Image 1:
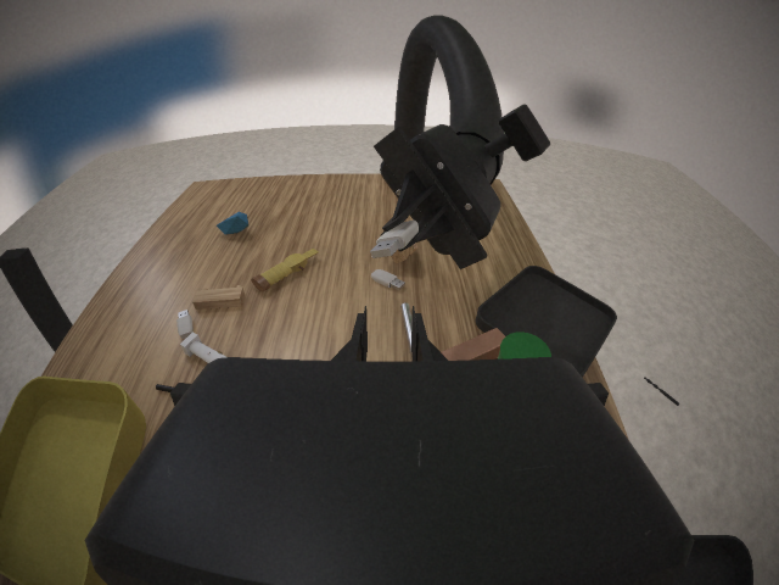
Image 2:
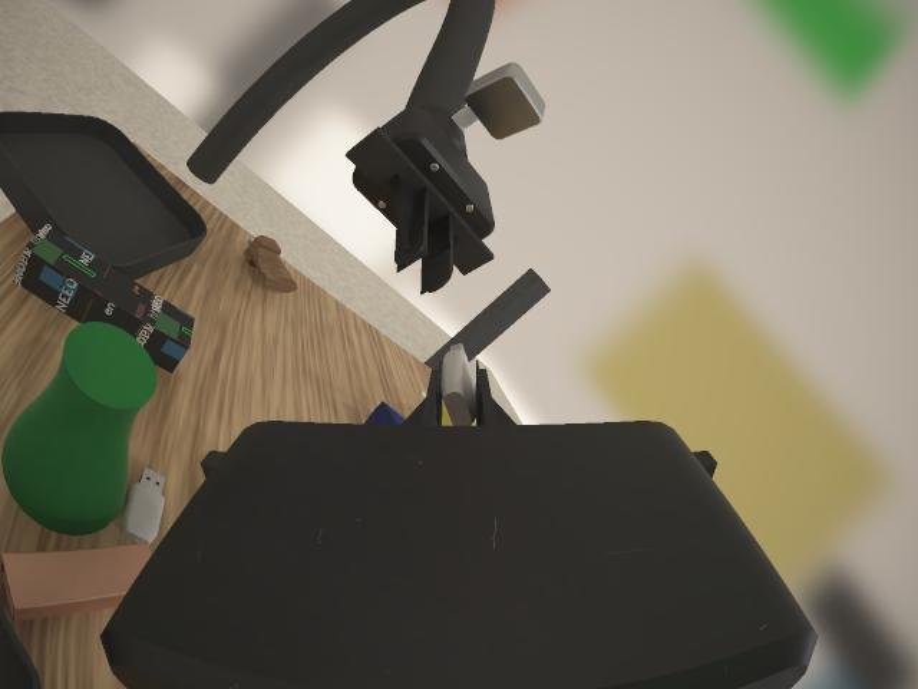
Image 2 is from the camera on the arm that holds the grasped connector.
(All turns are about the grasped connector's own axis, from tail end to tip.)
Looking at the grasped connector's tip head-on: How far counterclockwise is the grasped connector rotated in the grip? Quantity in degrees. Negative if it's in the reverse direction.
-18

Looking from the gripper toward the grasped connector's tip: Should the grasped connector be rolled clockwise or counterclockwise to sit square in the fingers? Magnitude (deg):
Clockwise, 18°

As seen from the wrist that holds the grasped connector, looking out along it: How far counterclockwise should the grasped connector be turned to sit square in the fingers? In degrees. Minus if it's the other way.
-18

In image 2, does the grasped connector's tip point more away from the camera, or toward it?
Away
